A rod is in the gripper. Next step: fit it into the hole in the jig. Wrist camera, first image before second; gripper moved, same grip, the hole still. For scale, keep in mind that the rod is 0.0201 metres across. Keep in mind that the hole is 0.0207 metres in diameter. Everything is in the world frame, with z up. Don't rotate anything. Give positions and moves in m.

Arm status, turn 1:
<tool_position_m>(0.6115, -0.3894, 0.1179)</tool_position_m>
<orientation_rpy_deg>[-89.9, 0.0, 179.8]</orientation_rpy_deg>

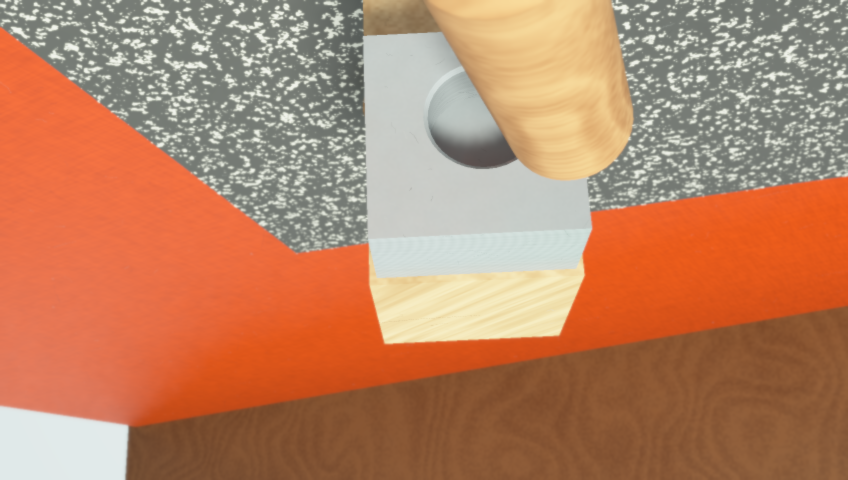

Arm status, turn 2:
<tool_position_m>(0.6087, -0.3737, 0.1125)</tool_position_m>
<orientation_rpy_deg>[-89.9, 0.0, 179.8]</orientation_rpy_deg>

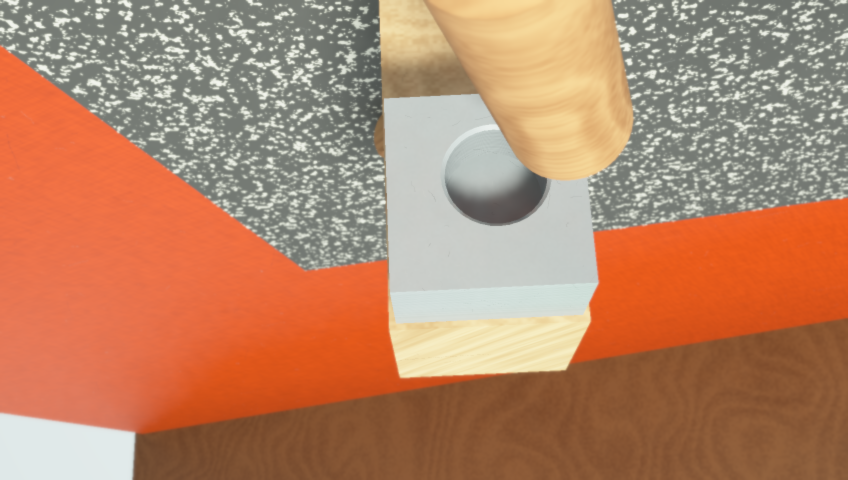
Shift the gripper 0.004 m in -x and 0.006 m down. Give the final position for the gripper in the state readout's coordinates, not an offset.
(0.6047, -0.3737, 0.1065)
